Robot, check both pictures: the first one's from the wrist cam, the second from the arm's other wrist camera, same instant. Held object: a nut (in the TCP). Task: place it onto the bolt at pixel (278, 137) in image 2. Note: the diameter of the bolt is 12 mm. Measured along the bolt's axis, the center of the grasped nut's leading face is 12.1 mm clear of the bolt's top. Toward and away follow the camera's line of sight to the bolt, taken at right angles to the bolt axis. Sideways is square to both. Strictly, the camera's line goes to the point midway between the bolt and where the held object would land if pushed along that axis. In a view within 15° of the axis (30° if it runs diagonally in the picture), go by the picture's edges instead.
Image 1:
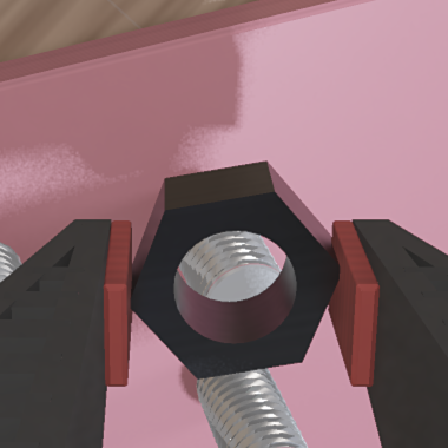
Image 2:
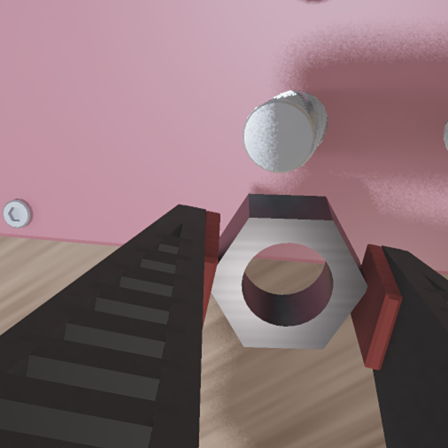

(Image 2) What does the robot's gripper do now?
Tilt the nut's back end 10° left and 8° toward the top of the picture, pivoting on its leading end. Move the nut 2.6 mm left and 16.1 mm toward the top of the picture. Then slide it straight on.
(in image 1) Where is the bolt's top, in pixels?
[248, 306]
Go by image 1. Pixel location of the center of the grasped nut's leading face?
[229, 249]
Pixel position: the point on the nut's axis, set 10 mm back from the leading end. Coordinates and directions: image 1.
[235, 287]
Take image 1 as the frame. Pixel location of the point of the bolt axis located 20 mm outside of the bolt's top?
[297, 398]
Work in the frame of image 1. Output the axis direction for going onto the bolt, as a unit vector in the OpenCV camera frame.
[-0.21, -0.41, 0.89]
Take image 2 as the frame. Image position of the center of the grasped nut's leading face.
[283, 256]
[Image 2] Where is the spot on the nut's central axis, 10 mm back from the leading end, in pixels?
[287, 284]
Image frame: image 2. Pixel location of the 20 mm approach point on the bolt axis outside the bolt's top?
[258, 154]
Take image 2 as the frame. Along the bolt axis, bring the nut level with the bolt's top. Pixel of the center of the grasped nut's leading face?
[293, 237]
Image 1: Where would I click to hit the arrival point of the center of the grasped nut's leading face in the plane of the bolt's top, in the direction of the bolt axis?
[203, 202]
